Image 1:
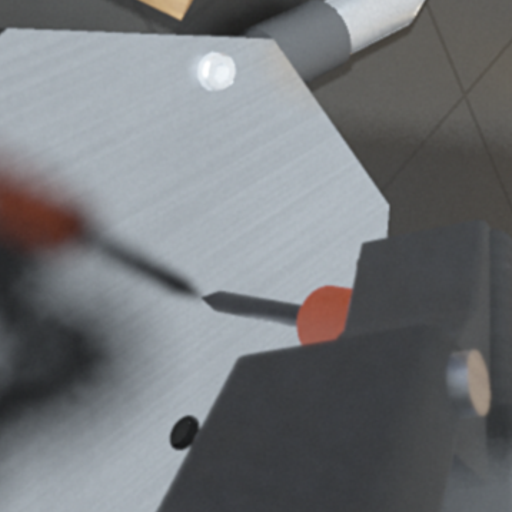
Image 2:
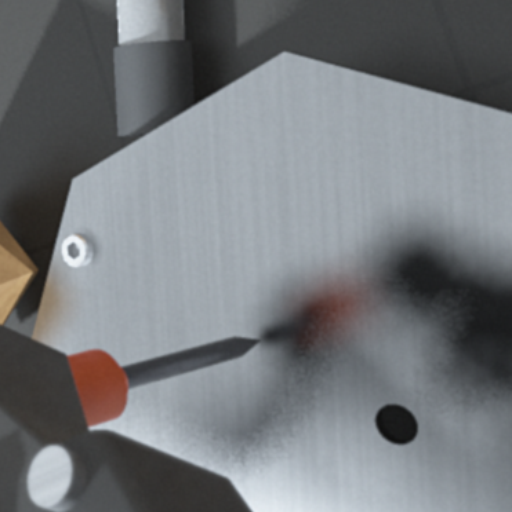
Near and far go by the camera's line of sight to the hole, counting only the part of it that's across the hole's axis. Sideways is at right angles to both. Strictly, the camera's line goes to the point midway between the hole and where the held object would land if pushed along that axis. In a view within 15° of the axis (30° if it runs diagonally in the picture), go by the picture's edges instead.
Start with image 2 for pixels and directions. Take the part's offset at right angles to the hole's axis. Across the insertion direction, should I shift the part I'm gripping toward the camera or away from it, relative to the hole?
I should shift it toward the camera.

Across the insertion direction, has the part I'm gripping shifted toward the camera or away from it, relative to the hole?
It has shifted away from the camera.

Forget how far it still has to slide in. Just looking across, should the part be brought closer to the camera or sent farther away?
closer

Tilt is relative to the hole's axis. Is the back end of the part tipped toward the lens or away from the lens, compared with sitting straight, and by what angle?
Away from the lens, 11°

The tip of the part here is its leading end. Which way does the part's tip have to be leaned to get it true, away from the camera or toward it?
Away

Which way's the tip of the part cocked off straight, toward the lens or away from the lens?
Toward

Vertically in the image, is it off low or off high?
High

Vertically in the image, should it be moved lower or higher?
Lower
